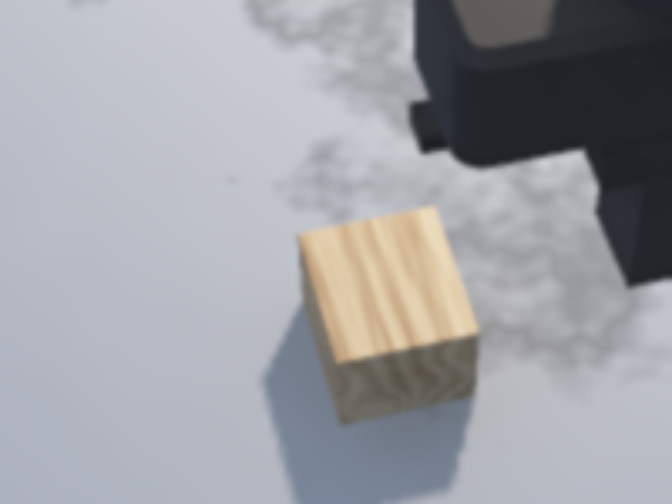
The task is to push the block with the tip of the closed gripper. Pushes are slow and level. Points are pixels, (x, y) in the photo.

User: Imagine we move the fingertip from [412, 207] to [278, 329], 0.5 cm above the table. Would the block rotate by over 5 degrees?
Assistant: Yes.
